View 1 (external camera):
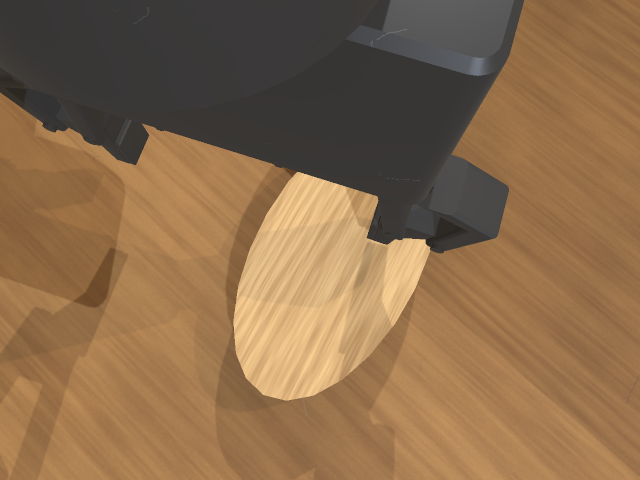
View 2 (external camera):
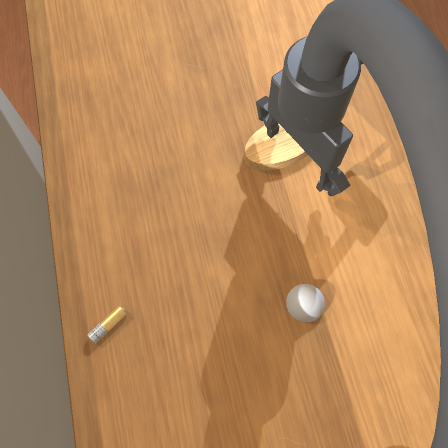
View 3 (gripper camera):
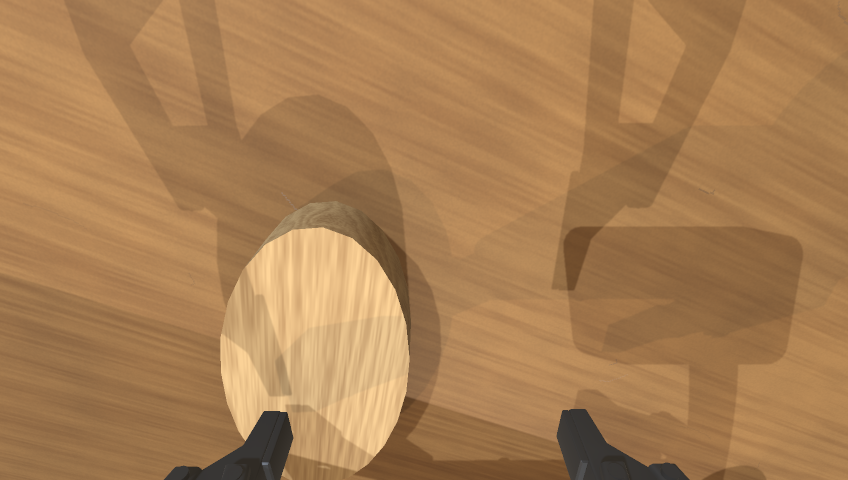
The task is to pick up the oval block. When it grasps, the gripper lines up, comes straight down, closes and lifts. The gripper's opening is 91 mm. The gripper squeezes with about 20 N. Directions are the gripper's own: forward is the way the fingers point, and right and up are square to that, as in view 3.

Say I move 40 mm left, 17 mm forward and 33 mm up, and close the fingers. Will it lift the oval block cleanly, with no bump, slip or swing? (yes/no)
yes
